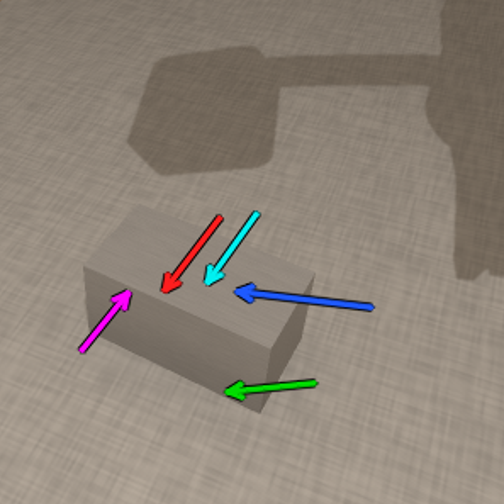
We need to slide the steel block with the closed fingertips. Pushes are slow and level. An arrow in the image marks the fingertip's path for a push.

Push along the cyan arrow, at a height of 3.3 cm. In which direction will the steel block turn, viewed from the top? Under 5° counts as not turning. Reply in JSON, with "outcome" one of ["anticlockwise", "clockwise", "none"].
{"outcome": "none"}
